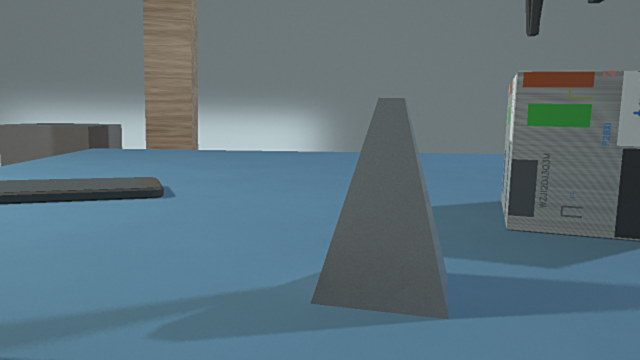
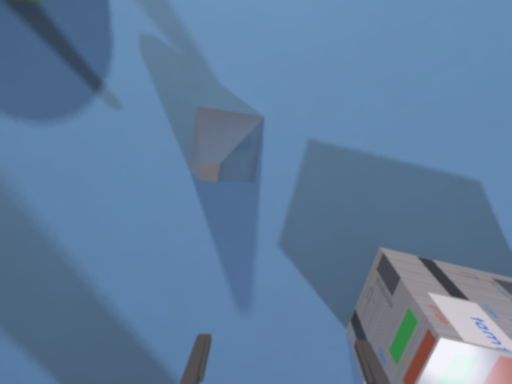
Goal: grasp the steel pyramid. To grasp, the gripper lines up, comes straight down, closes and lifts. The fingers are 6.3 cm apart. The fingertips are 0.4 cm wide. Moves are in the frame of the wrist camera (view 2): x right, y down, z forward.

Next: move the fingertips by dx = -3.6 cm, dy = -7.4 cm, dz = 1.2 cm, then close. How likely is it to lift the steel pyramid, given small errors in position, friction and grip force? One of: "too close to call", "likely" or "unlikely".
too close to call

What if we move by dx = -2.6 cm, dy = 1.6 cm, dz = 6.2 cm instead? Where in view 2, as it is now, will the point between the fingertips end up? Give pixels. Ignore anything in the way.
(233, 321)

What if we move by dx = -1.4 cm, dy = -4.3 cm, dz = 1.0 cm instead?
(250, 239)

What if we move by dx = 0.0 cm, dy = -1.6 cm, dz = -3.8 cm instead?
(291, 343)

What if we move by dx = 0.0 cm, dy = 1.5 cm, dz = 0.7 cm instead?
(281, 366)

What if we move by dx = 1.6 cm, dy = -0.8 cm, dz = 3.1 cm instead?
(307, 298)

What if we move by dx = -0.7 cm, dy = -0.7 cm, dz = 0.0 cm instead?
(267, 324)

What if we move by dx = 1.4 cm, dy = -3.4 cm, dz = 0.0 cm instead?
(315, 263)

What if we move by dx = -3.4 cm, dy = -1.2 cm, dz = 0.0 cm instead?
(205, 313)
